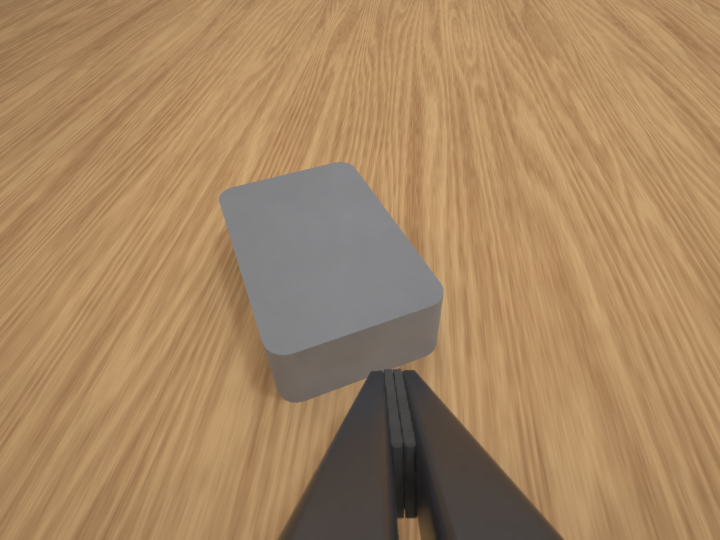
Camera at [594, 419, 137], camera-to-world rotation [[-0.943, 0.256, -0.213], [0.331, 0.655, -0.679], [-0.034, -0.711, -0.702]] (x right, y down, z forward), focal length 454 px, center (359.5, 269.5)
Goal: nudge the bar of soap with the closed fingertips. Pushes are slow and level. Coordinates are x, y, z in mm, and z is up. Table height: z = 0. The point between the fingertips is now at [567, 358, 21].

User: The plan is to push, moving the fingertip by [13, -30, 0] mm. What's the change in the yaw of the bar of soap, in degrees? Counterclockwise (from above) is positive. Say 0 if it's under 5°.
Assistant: -9
